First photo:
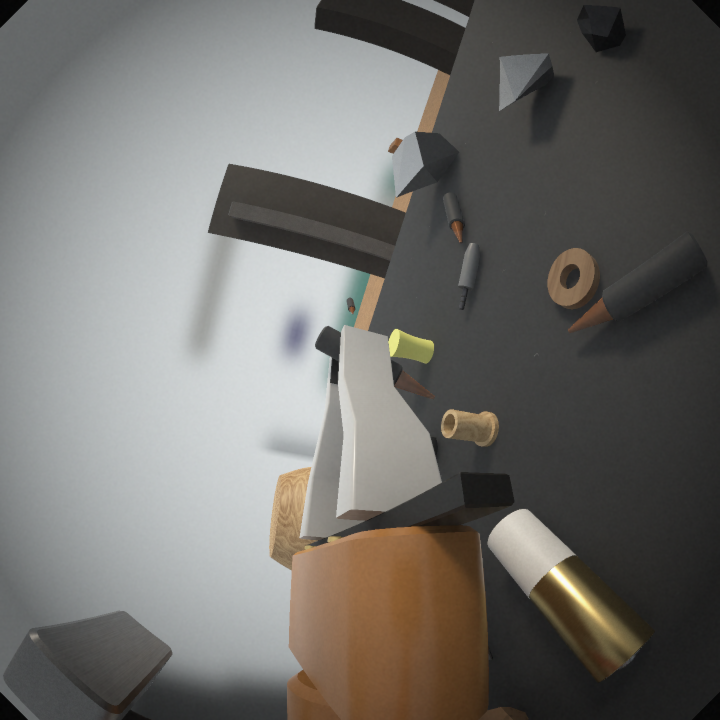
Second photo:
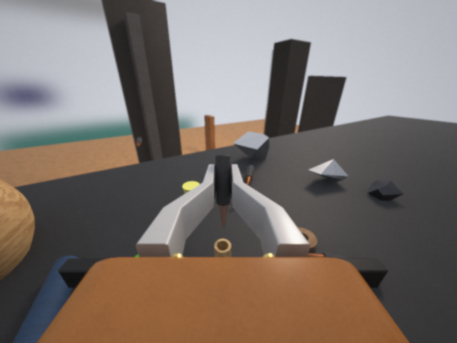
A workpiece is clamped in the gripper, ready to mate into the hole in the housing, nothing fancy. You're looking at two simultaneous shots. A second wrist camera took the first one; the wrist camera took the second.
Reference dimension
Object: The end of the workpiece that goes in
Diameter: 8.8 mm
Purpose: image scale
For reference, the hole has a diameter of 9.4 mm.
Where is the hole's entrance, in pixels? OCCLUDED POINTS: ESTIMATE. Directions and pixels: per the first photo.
(449, 423)
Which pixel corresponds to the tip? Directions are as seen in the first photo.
(433, 397)
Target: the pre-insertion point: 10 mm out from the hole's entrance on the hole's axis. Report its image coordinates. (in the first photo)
(430, 420)
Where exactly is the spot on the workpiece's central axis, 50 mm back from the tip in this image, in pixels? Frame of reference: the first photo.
(340, 347)
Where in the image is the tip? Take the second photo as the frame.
(223, 227)
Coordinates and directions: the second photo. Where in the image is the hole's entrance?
(222, 245)
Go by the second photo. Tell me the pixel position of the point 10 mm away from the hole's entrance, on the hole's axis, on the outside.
(222, 236)
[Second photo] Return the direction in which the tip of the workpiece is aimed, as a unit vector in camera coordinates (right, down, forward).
[0.01, 1.00, 0.09]
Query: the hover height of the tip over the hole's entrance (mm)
6.9 mm
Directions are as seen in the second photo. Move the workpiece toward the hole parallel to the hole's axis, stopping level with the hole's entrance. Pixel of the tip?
(223, 233)
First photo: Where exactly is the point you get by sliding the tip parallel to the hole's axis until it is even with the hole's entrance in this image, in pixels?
(445, 400)
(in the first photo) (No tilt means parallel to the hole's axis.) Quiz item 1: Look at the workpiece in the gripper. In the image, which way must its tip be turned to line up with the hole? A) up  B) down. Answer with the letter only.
A
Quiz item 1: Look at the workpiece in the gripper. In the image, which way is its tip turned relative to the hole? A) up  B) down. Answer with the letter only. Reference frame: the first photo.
B
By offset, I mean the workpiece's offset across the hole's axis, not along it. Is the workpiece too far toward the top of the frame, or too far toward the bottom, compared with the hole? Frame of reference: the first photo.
Too far toward the top
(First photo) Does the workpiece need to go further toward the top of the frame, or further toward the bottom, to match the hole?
Further toward the bottom
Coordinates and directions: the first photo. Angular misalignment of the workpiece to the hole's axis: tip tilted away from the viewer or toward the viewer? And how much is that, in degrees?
toward, 13°
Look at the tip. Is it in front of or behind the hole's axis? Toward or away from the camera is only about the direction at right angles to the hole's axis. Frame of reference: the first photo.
behind
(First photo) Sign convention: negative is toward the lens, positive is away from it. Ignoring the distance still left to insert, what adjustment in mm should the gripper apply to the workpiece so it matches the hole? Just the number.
-6.6
